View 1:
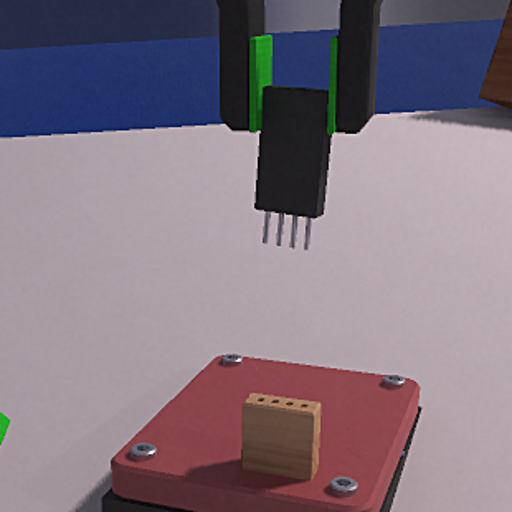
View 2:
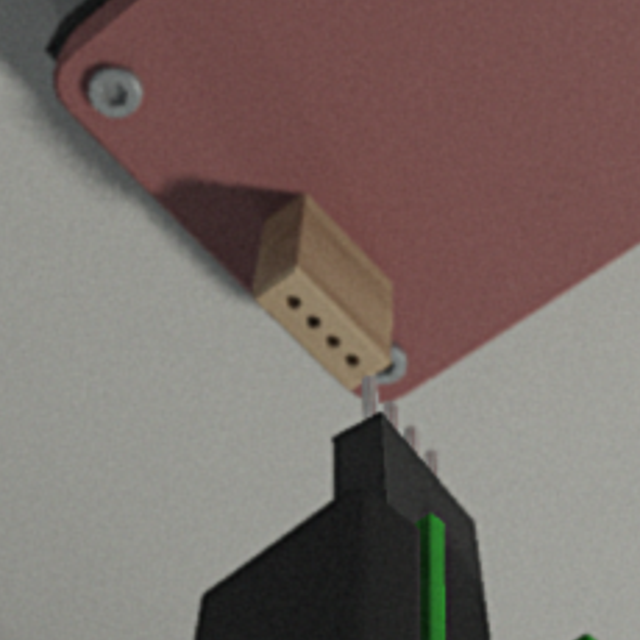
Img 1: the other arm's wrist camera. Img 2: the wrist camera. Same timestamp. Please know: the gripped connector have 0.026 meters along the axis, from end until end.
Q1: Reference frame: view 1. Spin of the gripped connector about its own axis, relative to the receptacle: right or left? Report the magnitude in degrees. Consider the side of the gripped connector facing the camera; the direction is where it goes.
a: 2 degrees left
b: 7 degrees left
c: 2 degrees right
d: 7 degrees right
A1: b

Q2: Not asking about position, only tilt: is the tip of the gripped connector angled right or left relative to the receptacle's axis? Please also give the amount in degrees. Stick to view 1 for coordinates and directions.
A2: left, 3 degrees

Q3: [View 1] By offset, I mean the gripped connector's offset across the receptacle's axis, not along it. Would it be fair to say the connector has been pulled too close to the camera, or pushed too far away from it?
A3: pushed

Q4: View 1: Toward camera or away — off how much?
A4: 11.7 mm away from the camera.

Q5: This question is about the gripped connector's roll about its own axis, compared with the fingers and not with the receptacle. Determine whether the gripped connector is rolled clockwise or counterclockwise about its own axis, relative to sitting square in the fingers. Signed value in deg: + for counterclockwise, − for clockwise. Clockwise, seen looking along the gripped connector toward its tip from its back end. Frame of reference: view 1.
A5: -12

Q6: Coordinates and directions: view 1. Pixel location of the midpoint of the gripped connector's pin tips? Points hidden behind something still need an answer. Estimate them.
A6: x=285, y=246

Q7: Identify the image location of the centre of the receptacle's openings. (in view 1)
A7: x=281, y=402

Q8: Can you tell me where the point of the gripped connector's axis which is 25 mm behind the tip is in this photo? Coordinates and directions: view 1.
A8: x=299, y=92

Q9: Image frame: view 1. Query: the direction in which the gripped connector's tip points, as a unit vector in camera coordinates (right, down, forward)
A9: [-0.05, 0.92, 0.39]

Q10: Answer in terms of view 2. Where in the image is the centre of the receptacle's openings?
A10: x=322, y=332

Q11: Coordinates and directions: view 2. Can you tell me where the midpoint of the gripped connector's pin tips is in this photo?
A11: x=400, y=419

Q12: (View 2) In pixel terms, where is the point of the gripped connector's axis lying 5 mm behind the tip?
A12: x=404, y=469

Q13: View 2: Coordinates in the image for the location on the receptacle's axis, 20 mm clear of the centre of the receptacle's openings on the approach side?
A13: x=308, y=488

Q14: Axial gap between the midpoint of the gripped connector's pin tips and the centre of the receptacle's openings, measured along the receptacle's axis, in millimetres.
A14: 24.0 mm

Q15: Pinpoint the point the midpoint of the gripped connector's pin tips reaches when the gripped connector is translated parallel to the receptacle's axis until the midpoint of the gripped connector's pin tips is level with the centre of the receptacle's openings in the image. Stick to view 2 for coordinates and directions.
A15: x=401, y=234

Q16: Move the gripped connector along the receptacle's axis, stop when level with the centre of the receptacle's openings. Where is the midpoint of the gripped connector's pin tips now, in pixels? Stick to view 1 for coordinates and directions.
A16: x=281, y=376

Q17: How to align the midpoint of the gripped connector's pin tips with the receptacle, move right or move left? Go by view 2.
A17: left

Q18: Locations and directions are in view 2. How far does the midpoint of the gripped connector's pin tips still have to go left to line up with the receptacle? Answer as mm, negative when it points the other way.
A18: 6.1
